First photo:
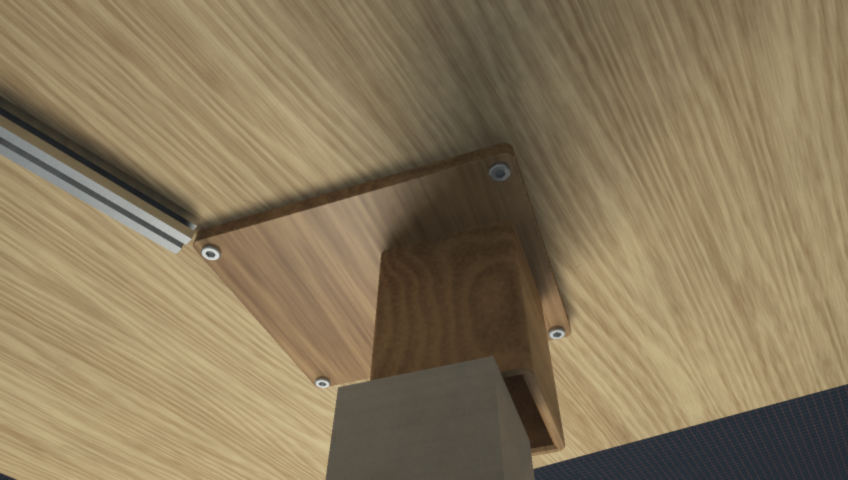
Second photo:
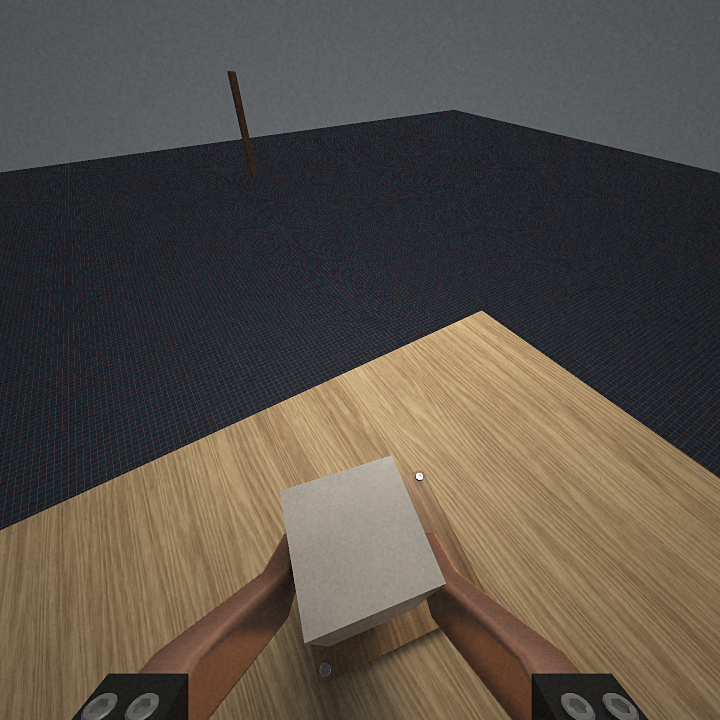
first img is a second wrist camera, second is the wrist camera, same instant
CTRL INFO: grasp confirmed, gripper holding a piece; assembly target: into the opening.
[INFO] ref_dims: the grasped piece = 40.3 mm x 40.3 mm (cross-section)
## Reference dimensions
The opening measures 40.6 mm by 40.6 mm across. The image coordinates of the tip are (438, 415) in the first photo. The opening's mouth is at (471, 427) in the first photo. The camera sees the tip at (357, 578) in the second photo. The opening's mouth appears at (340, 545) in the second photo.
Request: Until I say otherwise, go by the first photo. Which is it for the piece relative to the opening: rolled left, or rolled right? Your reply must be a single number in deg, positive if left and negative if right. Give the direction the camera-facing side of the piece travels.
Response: -1
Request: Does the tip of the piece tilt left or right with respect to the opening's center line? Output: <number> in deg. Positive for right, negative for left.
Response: 0
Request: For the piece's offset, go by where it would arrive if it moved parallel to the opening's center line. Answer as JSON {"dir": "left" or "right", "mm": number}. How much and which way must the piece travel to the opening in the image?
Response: {"dir": "right", "mm": 8.9}
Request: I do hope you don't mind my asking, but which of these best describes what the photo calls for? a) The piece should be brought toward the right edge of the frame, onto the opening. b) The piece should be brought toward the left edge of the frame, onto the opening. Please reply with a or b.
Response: a
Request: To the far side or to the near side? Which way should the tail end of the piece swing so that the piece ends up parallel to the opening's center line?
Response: Far side
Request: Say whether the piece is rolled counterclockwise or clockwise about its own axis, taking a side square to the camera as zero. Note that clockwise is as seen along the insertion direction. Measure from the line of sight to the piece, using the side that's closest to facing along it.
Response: Counterclockwise
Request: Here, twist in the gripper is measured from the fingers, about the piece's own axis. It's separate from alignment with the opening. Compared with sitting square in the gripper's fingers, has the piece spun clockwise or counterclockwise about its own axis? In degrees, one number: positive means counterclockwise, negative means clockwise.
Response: 18
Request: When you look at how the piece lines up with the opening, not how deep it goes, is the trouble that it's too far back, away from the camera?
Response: No
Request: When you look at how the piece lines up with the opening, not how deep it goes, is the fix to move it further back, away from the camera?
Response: Yes
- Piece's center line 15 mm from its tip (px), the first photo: (439, 468)
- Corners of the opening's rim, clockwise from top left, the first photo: (379, 404), (522, 376), (554, 447), (429, 468)
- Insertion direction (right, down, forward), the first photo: [0.00, -0.69, 0.72]
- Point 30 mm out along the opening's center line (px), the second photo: (337, 527)
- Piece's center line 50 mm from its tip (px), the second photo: (356, 557)
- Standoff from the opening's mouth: 5.8 mm
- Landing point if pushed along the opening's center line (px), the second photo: (357, 581)
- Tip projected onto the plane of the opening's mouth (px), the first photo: (438, 396)
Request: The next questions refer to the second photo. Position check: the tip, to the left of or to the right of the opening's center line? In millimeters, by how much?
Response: Right, 9.6 mm
